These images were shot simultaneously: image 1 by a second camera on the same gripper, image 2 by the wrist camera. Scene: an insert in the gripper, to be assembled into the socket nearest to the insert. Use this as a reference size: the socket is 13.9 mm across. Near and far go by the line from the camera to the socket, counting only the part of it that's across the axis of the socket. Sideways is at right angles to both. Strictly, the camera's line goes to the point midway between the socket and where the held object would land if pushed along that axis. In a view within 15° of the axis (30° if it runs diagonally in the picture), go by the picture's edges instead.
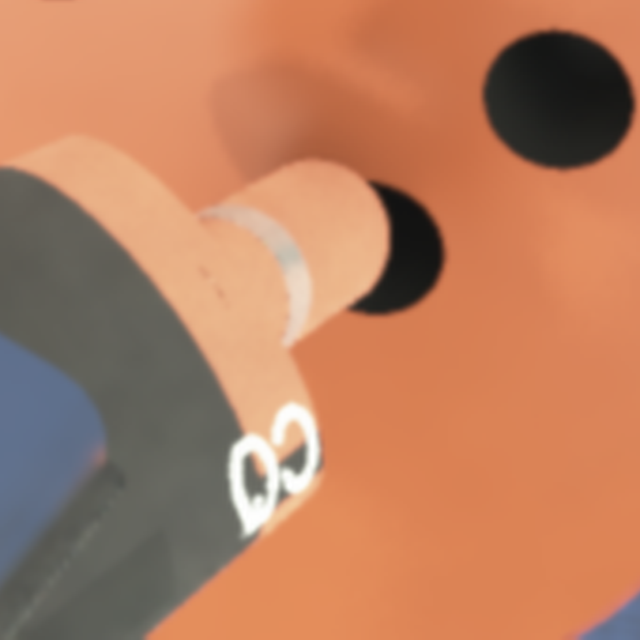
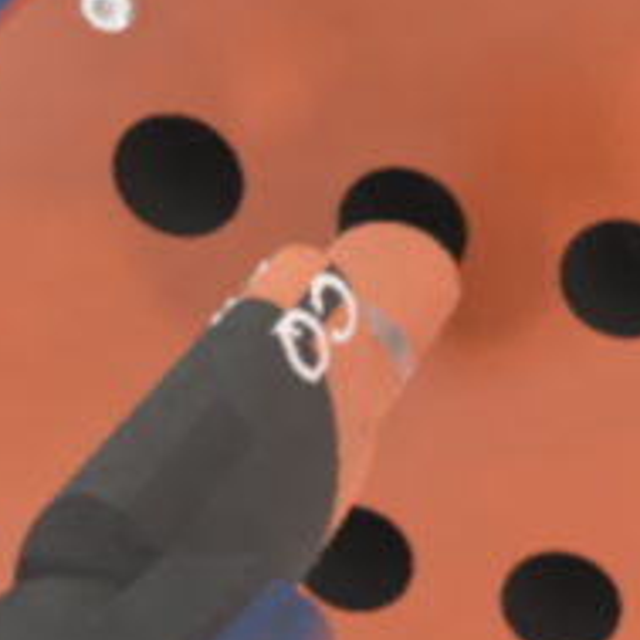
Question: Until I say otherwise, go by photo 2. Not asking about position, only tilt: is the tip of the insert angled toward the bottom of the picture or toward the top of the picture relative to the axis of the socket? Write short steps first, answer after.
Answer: Tip at [397, 273]
30 mm back along its center line: [239, 484]
If it were straight, that would be at [224, 413]
The difference has a component of 65.8 px toward the bottom of the picture
At about 11.92 px/mm, that's 65.8 / 11.92 = 5.5 mm
Its rear end leans asin(5.5 / 30) = 11° that way, so its tip points toward the top of the picture
Final answer: Up

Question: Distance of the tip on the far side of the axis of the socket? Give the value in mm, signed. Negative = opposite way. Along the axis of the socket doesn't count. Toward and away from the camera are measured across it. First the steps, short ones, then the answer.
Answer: Photo 2: tip at [397, 273], socket at [402, 228]
Photo 1: tip at [323, 230], socket at [370, 249]
Let g be the gap along the axis, d the offset away from photo 2's camera, and s the offset downward in photo 2
s ≈ 3.3 mm
In photo 2 it looks 3.3 mm out along the axis: 0.55 g + 0.84 d - 0.02 s = 3.3
In photo 1 it looks 0.8 mm out along the axis: 0.59 g - 0.64 d + 0.49 s = 0.8
Solving: g = 1.7 mm, d = 2.9 mm
Final answer: 2.9

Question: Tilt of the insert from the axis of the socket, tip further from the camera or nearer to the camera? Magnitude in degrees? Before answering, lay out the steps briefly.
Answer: Tip at [397, 273]
30 mm back along its center line: [239, 484]
If it were straight, that would be at [224, 413]
The difference has a component of 47.8 px further from the camera
At about 10.53 px/mm, that's 47.8 / 10.53 = 4.5 mm
Its rear end leans asin(4.5 / 30) = 9° that way, so its tip points nearer to the camera
Final answer: 9 degrees nearer
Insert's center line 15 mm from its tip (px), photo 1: [214, 297]
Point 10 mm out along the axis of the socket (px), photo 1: [326, 310]
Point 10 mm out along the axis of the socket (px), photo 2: [354, 265]
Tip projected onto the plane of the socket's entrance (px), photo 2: [404, 267]
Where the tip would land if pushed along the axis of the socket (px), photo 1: [331, 221]
